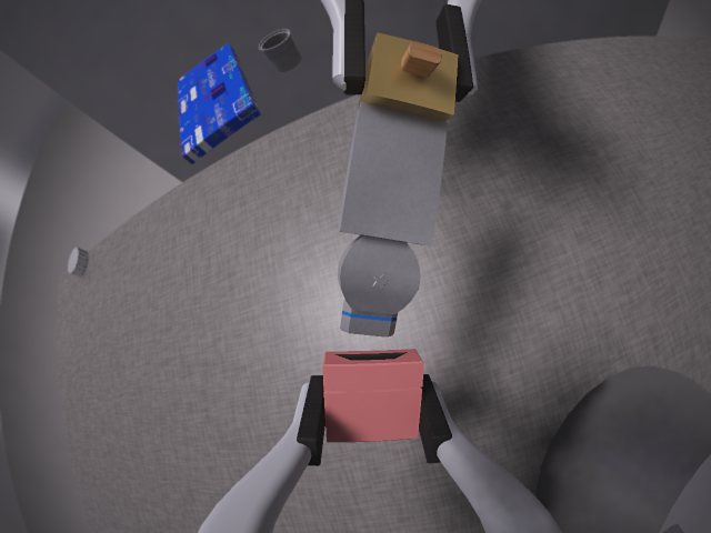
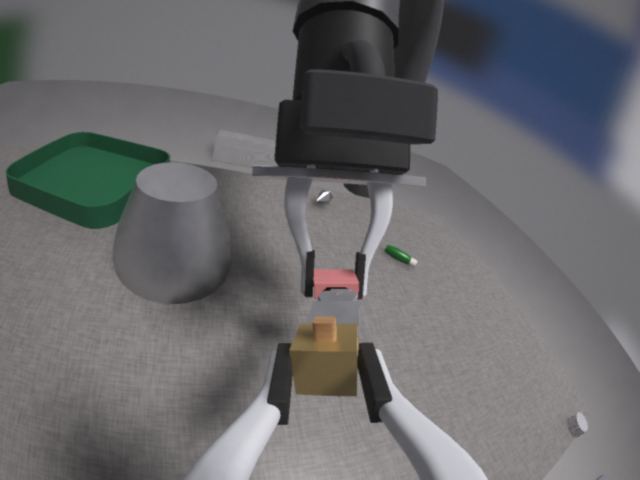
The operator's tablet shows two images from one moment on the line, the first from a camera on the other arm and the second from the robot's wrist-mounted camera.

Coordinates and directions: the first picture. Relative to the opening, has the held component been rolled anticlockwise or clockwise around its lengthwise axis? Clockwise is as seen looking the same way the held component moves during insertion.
anticlockwise
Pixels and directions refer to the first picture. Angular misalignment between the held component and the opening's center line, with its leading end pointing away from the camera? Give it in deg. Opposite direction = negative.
-1
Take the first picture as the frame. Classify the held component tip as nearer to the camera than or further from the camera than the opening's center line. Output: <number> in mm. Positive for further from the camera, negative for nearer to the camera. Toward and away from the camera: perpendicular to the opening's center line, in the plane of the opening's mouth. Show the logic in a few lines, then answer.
The first picture: leading end at (367, 334), opening at (372, 356)
The second picture: leading end at (340, 290), opening at (336, 290)
Let g be the gap along the axis, d the offset away from the first picture's camera, and s the offset to the right in the first picture
s ≈ -1.2 mm
In the first picture it looks 5.3 mm out along the axis: 0.92 g + 0.38 d = 5.3
In the second picture it looks 0.2 mm out along the axis: 0.39 g + 0.88 d - 0.28 s = 0.2
Solving: g = 7.1 mm, d = -3.3 mm
Answer: -3.3
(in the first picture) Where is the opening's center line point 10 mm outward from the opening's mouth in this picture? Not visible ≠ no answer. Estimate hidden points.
(372, 318)
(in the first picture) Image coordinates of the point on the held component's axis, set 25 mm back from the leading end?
(384, 228)
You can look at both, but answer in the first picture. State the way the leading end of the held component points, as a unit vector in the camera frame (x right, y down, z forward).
[-0.15, 0.98, 0.09]
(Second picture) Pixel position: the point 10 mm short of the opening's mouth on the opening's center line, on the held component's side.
(337, 298)
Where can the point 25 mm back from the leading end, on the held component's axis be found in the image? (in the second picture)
(336, 311)
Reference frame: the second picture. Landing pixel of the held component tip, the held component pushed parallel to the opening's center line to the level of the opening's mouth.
(339, 285)
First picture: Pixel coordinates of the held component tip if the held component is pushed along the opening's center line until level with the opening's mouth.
(367, 361)
